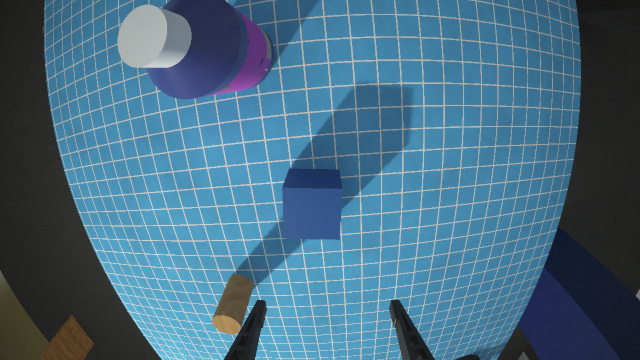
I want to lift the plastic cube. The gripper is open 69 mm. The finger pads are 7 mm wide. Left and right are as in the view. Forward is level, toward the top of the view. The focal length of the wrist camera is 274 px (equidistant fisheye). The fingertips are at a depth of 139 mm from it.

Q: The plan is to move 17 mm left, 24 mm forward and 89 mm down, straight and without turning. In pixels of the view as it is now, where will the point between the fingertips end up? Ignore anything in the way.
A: (305, 200)

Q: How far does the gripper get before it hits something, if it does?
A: All the way
